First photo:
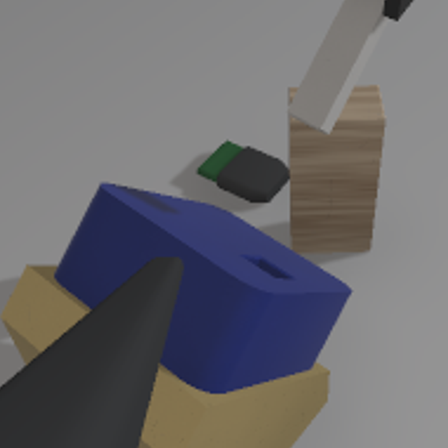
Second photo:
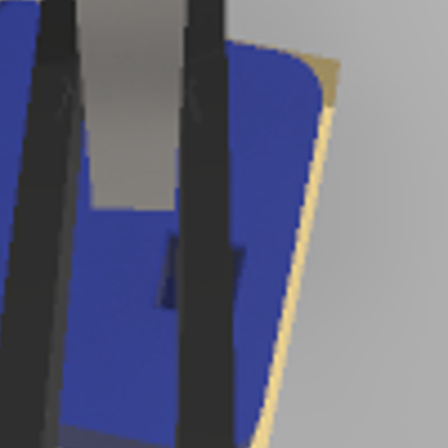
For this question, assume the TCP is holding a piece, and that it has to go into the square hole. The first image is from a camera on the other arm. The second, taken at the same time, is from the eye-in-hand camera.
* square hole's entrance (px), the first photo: [268, 266]
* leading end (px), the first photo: [307, 125]
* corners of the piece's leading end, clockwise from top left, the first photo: [288, 114], [318, 130], [326, 134], [297, 120]
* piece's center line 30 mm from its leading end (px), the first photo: [360, 23]
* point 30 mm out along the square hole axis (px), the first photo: [322, 162]
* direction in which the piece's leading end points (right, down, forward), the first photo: [-0.46, 0.89, 0.01]
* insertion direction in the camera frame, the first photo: [-0.46, 0.89, 0.01]
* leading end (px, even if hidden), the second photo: [135, 172]
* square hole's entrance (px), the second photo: [198, 276]
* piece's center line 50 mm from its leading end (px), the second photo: [133, 14]
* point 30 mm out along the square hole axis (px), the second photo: [205, 215]
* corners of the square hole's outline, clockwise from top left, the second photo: [169, 233], [243, 248], [228, 319], [153, 304]
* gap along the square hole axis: 37 mm
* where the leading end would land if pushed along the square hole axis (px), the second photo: [136, 252]
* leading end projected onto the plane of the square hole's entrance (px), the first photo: [243, 249]
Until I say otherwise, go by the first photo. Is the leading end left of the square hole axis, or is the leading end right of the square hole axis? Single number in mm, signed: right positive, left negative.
-8
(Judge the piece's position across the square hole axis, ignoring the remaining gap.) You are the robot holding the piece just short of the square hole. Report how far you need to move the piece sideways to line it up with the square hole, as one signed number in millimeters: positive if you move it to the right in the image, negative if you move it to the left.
+8 mm
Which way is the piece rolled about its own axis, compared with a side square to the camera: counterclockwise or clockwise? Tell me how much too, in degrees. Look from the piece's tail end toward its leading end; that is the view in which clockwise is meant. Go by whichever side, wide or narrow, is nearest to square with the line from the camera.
Hard to tell from this view: probably between 25° clockwise and 3° counterclockwise. I'd look again from closer, or from another side.
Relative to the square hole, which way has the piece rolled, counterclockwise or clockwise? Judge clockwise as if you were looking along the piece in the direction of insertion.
counterclockwise
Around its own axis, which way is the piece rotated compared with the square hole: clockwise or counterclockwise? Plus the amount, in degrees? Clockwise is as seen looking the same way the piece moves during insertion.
counterclockwise, 11°
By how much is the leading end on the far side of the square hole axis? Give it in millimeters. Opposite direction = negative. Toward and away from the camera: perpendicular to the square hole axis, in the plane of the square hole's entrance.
6
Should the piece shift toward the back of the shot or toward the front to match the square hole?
Toward the front
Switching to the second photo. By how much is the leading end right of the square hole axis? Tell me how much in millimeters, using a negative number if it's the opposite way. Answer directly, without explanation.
-9
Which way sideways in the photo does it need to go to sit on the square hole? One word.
right
